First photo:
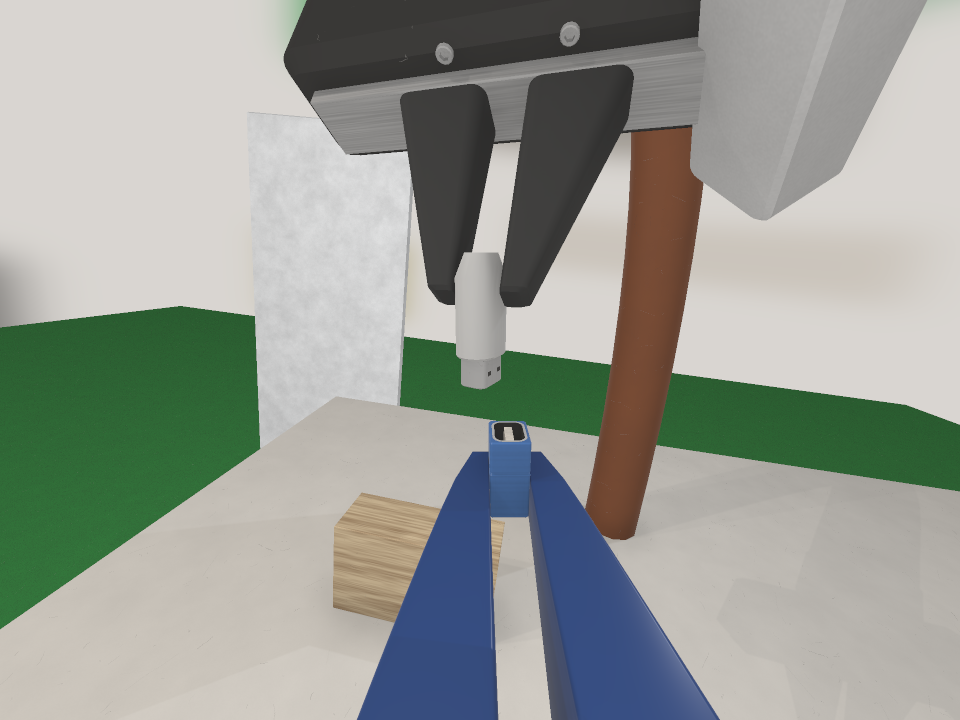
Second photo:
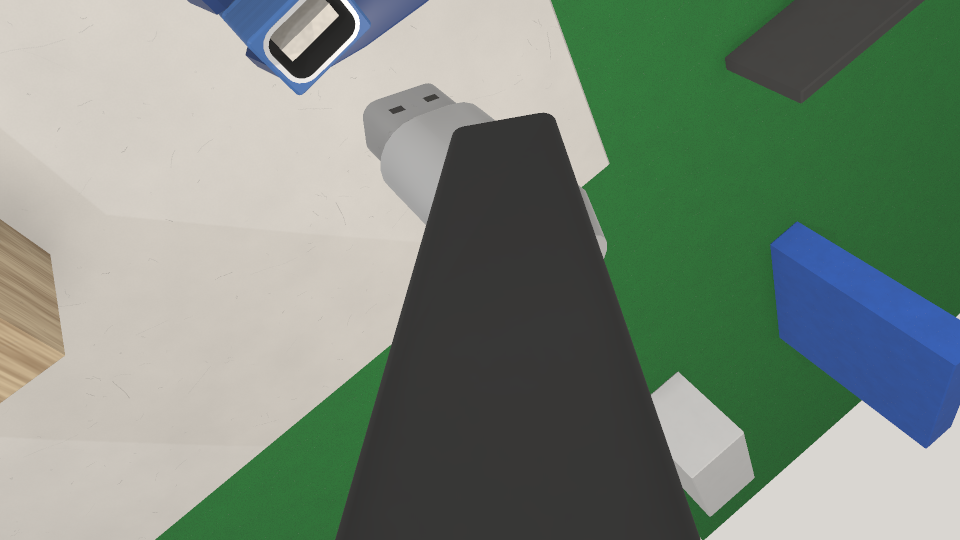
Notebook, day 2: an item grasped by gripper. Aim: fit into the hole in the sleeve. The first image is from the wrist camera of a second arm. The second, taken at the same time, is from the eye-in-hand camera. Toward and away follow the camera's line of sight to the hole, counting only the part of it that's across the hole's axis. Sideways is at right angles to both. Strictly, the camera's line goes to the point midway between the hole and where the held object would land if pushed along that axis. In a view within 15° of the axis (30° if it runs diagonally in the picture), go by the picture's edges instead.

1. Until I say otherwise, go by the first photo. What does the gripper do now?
Turn the item 31° counterclockwise, as seen from its back end. Move the item 8 mm right and 1 mm to the far side. Then push it straight in.
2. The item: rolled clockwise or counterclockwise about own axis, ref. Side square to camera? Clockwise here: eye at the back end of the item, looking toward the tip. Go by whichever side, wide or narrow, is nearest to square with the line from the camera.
clockwise
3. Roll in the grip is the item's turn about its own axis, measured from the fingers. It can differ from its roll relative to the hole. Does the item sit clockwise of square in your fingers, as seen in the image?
Yes
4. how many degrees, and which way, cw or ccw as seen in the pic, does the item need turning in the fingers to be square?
15° ccw
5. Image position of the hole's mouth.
(508, 431)
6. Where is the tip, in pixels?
(481, 381)
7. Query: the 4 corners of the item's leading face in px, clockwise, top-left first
(458, 385), (479, 374), (503, 378), (483, 390)
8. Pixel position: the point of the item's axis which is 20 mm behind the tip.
(481, 309)
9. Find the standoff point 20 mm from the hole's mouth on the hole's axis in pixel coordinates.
(510, 363)
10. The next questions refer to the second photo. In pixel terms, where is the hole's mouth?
(313, 35)
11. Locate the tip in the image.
(401, 117)
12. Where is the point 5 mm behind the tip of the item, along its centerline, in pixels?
(421, 135)
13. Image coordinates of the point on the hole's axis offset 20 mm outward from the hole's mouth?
(384, 101)
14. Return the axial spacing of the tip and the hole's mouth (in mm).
15
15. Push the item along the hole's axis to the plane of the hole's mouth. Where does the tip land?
(350, 69)
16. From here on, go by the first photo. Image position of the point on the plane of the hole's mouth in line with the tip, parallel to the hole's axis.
(481, 432)
